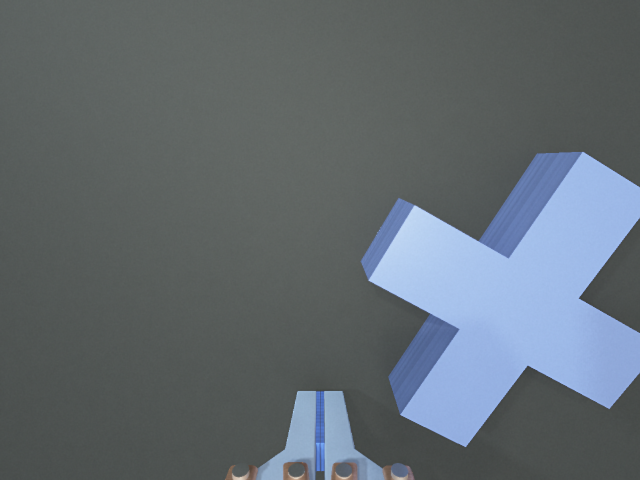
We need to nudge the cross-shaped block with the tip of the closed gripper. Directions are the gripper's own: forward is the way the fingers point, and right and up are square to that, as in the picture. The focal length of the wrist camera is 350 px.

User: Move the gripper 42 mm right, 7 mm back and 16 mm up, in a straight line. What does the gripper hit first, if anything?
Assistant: The cross-shaped block

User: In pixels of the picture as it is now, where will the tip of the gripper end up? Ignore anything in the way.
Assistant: [441, 377]
